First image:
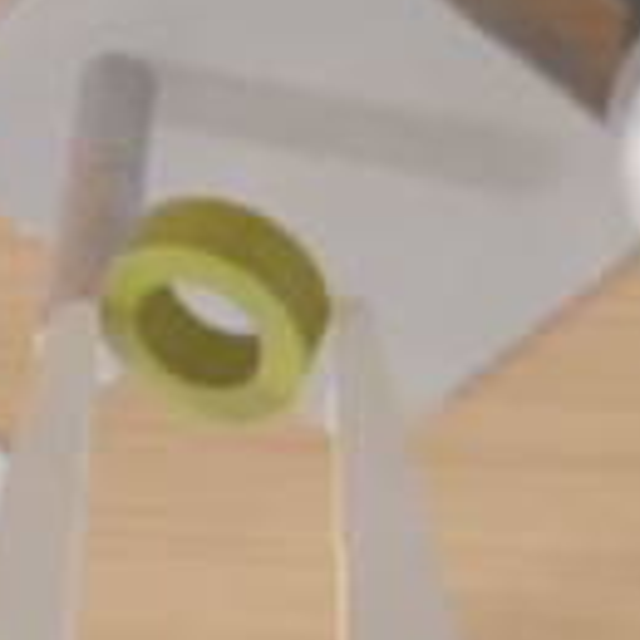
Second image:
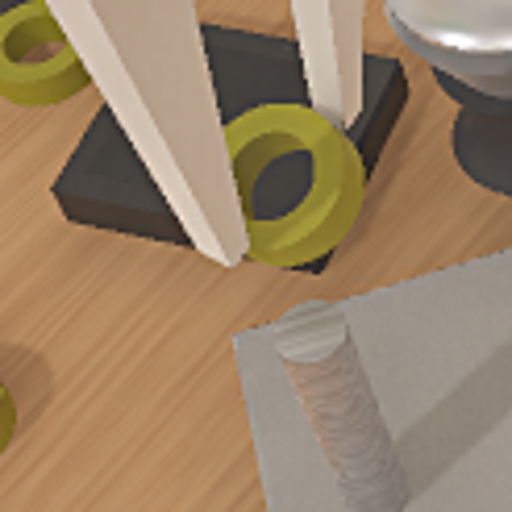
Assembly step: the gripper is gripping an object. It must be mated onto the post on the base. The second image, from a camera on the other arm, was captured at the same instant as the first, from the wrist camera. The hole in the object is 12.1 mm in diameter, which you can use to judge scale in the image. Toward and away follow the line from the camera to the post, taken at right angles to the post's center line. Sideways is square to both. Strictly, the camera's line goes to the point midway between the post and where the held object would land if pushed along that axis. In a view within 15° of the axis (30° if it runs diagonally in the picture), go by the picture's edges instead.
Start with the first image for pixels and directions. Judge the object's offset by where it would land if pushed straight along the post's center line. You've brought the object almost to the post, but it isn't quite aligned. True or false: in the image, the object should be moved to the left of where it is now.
True
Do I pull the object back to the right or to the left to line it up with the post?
left
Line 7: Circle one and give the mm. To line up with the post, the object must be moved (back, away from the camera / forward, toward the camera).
Back, away from the camera, 13.9 mm
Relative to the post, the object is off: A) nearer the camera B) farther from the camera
A
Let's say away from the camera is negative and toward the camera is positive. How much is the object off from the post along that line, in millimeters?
+13.9 mm
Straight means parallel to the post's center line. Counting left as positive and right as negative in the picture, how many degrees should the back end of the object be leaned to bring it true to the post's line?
-20°
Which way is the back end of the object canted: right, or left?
It's canted left.
